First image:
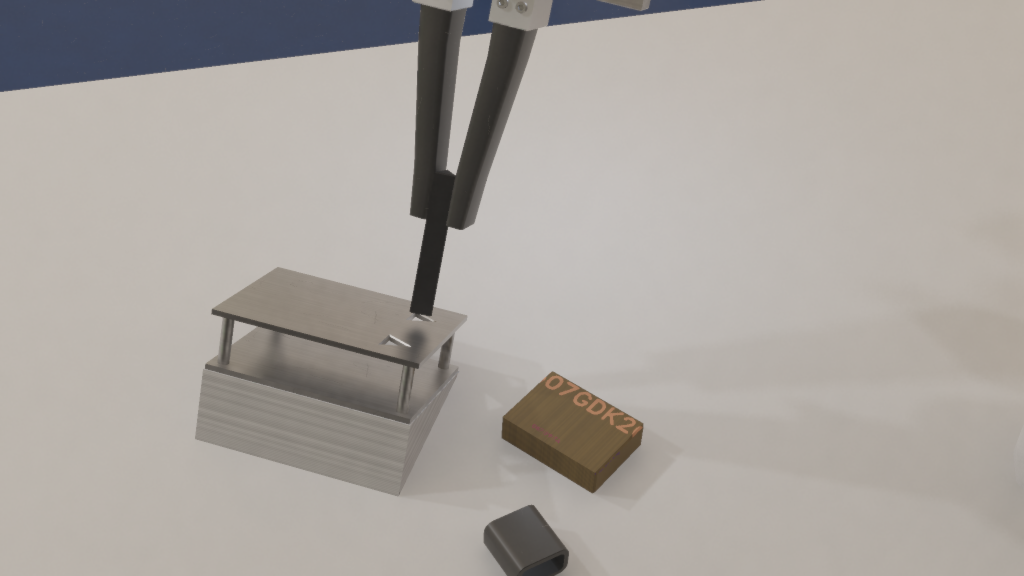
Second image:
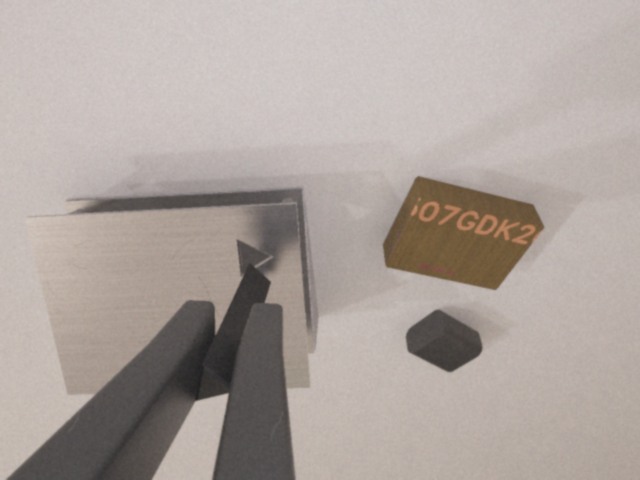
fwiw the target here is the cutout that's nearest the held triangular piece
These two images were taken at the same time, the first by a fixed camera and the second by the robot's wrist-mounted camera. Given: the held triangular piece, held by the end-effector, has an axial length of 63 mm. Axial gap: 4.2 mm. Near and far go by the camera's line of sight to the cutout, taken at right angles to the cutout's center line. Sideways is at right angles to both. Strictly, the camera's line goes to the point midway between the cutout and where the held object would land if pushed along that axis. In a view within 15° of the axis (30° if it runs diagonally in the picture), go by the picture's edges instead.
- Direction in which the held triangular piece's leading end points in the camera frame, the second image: [0.02, -0.29, 0.96]
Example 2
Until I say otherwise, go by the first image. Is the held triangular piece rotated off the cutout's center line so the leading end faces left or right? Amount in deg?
Left, 1°
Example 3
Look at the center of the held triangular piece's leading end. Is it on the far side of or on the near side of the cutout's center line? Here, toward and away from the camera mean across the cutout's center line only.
Near side
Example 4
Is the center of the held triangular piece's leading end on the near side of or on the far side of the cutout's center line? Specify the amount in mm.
Near side, 5.7 mm
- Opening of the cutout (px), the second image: (250, 257)
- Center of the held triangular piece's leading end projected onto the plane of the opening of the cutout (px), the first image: (419, 322)
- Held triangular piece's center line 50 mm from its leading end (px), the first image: (441, 201)
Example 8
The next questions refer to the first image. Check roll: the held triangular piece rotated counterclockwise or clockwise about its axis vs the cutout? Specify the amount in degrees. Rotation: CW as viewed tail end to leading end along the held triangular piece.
Clockwise, 17°
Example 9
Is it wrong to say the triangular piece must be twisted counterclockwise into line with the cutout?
No
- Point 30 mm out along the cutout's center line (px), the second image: (231, 293)
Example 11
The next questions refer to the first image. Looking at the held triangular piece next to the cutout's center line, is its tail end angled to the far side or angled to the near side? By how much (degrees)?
0°
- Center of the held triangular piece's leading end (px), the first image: (420, 312)
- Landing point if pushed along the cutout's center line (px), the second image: (257, 272)
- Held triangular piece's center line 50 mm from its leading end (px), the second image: (223, 355)
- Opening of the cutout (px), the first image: (419, 317)
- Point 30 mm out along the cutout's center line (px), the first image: (430, 251)
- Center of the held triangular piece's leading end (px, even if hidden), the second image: (255, 277)
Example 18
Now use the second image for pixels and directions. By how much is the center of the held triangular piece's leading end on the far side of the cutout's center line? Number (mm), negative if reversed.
3.8
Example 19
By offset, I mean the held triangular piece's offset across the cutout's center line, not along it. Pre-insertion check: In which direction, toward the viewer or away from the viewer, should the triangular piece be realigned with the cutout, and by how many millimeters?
Toward the viewer, 3.8 mm
